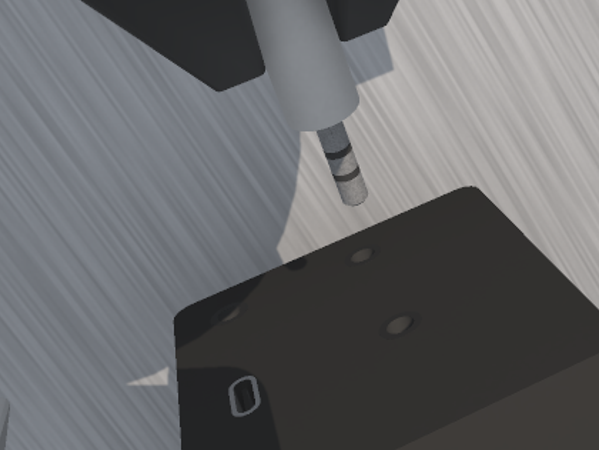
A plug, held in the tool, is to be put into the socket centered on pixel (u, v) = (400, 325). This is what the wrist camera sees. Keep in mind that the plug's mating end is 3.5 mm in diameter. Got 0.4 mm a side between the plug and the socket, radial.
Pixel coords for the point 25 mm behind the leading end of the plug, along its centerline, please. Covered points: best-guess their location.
(294, 32)

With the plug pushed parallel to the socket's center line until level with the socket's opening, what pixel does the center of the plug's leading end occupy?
(420, 367)

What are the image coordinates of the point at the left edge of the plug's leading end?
(347, 203)

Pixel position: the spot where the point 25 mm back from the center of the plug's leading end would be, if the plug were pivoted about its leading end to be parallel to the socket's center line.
(288, 21)

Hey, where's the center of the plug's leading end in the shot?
(356, 200)

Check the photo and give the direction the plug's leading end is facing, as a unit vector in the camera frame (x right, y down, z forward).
[0.28, 0.87, 0.42]

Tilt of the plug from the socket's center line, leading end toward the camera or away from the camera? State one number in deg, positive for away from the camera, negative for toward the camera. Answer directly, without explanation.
12

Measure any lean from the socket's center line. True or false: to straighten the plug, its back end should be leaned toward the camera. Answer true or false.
false

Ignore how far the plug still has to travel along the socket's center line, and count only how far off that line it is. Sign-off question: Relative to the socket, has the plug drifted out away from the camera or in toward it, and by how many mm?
In toward the camera, 12.6 mm

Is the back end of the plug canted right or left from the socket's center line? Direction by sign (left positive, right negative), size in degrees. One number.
-1
